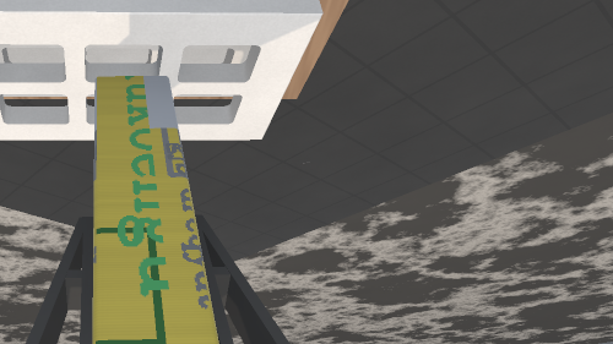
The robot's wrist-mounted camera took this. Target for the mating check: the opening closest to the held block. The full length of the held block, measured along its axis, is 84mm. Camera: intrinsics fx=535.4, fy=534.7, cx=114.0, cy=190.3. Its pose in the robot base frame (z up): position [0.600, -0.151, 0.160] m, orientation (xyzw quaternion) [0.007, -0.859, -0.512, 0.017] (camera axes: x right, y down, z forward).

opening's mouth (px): (122, 64)
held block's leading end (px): (131, 98)
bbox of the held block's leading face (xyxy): [94, 75, 169, 120]
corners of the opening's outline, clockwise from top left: (84, 44), (163, 45), (157, 82), (85, 82)
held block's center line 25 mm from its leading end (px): (136, 153)
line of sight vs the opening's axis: 48 degrees
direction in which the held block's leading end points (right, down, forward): [-0.02, -0.67, 0.74]
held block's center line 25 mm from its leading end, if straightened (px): (135, 174)
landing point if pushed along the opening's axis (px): (130, 73)
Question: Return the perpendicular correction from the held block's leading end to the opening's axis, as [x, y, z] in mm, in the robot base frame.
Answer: [2.4, -3.9, 0.0]
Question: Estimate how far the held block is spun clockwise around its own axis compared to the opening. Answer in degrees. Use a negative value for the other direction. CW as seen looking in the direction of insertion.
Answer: -1
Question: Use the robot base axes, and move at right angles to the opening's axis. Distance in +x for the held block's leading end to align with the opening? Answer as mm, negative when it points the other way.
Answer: 2.4
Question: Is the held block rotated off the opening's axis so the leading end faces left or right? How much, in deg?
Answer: 1 degree left
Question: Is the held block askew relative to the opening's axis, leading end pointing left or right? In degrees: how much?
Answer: 1 degree left
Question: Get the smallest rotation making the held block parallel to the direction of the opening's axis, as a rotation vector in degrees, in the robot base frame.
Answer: [-19, 0, 0]
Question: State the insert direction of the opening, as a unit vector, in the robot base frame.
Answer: [0.00, 0.00, -1.00]
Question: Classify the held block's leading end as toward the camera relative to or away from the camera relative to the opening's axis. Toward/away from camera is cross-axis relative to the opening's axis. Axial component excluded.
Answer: away
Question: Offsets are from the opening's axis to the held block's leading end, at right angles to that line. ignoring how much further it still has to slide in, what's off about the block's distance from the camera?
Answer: it's too far
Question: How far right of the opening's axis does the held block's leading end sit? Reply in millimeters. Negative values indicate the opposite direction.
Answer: 2.1
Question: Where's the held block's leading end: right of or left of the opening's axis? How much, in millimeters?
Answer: 2.1 mm right
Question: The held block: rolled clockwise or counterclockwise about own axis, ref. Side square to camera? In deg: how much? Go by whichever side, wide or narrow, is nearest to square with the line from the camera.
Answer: 6 degrees clockwise
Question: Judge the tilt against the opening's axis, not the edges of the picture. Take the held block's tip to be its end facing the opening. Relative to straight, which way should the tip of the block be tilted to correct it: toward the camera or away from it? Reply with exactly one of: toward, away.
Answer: toward
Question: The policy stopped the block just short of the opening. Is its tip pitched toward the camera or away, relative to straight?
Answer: Its tip is pitched away from the camera.
